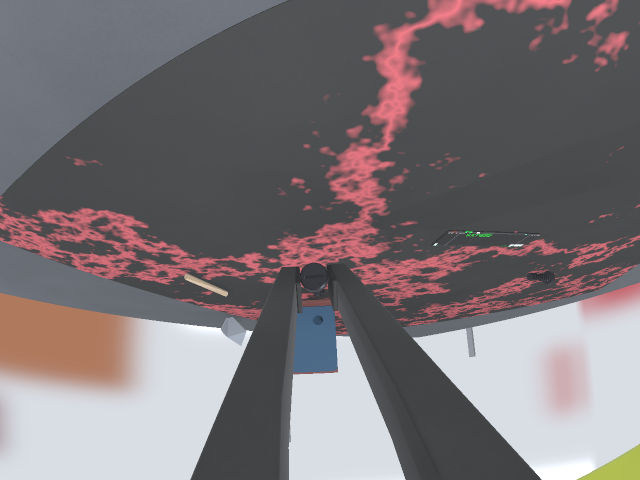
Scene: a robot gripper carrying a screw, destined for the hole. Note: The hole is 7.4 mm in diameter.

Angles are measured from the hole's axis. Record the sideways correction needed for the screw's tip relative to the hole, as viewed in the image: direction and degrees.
Left, 2°
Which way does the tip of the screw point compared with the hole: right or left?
Right
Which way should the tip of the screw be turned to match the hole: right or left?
Left
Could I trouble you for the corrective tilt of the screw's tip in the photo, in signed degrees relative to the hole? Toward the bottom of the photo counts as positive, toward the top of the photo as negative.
+4°
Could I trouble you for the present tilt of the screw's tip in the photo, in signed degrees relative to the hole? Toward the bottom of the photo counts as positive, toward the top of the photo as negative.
-4°
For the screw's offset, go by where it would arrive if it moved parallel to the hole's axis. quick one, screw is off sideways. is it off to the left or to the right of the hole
to the right
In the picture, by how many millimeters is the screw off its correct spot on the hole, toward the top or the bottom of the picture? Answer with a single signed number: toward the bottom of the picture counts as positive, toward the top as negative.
-1.5 mm
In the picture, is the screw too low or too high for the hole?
It's too high in the picture.
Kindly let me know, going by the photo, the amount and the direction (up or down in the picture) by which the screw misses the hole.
Up, 1.5 mm
